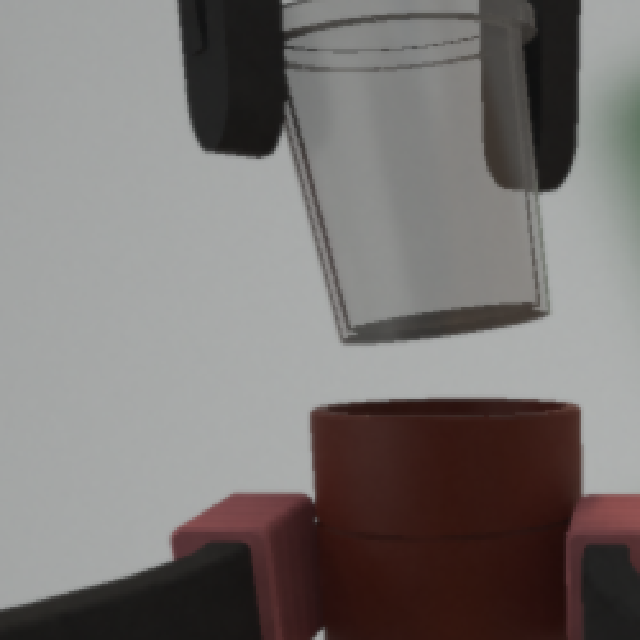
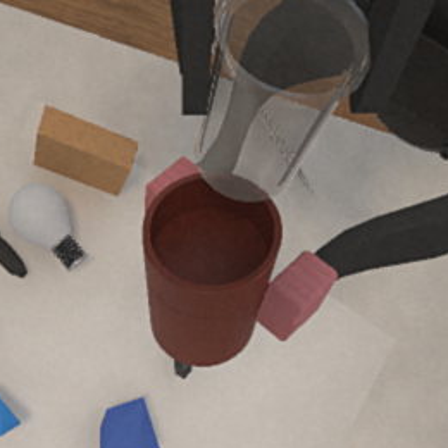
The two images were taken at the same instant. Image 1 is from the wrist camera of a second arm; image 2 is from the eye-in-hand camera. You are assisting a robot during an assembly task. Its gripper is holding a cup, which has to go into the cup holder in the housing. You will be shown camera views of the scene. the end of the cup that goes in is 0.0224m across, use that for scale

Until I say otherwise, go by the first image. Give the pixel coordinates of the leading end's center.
[447, 326]

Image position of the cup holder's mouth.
[449, 406]

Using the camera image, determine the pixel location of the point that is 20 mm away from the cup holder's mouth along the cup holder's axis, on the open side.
[442, 237]

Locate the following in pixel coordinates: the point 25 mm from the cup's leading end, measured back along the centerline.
[401, 71]

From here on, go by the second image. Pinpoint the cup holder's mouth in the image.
[211, 229]

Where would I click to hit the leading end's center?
[244, 157]

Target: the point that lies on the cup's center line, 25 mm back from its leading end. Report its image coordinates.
[285, 55]

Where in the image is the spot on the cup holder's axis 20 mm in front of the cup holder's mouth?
[217, 169]

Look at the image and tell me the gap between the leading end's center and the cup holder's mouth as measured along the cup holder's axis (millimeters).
9.6 mm

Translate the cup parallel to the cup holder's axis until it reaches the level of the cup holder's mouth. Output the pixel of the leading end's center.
[239, 186]

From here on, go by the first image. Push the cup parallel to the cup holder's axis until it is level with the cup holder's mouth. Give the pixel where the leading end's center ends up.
[450, 415]

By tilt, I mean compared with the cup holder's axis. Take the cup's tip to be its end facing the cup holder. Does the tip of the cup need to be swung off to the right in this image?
No.

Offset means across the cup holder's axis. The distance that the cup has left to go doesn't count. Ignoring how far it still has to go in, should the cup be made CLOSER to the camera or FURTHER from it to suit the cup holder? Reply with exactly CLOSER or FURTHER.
FURTHER

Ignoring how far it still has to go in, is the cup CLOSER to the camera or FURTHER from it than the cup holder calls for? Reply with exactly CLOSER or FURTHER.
CLOSER

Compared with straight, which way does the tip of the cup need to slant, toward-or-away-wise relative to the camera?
Toward the camera

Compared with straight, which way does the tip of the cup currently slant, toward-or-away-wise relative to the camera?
Away from the camera

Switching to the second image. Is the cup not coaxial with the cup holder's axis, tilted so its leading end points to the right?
no

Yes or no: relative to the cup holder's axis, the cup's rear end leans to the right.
yes
